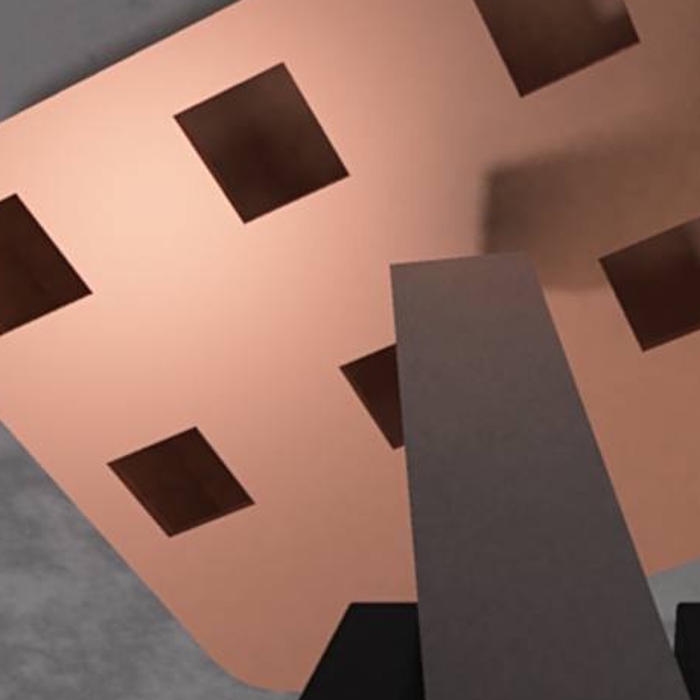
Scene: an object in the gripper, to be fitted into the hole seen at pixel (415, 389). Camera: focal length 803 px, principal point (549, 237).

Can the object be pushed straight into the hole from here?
Not yet. Tilt the object's tail end 13 degrees to the left and 5 degrees toward the viewer, pivoting on its tip. Roll it 25 degrees anticlockwise, as seen from its tail end. Move the object 0.0046 m to the left and 0.0262 m away from the viewer. Then guide it straight in.

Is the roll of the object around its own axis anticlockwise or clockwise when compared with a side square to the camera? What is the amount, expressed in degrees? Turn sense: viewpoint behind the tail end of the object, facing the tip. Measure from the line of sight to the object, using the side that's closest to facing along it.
clockwise, 7 degrees
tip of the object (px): (462, 313)
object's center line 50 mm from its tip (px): (527, 630)
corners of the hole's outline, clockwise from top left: (338, 366), (438, 325), (489, 412), (393, 450)
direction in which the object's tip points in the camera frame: [-0.21, -0.51, 0.84]
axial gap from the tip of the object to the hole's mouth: 0.0166 m
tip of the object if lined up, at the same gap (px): (399, 450)
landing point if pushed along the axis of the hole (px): (471, 264)
